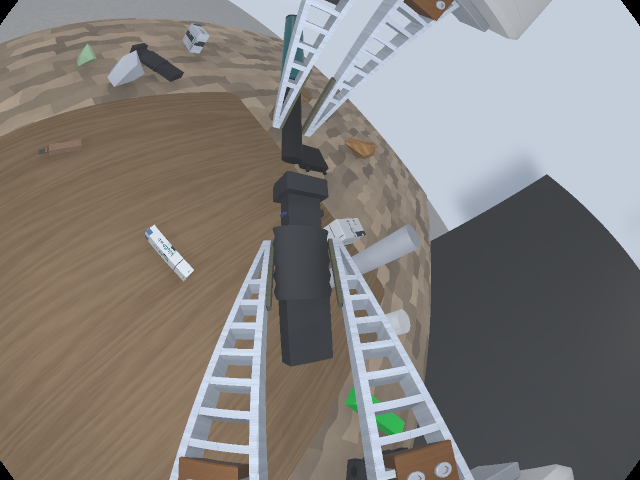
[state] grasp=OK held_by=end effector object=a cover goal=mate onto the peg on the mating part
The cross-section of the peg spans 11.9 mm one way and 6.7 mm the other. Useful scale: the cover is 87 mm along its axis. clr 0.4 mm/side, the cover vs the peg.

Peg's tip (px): (292, 160)
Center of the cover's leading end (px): (299, 182)
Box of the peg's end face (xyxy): [281, 156, 302, 164]
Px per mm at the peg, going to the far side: 1.0
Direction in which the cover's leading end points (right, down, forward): [-0.05, -0.98, 0.21]
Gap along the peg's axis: 11.6 mm
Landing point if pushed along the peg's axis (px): (299, 163)
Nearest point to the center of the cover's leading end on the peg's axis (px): (292, 179)

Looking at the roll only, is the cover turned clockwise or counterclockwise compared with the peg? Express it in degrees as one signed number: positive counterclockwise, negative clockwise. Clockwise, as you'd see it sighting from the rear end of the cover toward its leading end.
-2

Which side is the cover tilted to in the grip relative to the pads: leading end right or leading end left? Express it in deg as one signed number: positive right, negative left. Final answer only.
0

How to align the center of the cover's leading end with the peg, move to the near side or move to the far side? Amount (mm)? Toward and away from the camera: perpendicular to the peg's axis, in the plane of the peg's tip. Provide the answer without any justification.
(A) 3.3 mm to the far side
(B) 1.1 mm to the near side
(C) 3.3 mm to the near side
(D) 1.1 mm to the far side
C

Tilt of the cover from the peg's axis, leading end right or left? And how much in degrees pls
0°

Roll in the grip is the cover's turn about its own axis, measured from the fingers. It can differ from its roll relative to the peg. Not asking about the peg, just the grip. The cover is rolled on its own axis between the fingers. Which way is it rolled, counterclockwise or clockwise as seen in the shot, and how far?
Clockwise, 29°

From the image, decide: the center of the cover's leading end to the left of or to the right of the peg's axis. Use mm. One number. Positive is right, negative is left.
+3.7

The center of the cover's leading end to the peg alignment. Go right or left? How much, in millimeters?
3.7 mm left

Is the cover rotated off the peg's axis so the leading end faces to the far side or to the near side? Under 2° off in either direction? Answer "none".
none
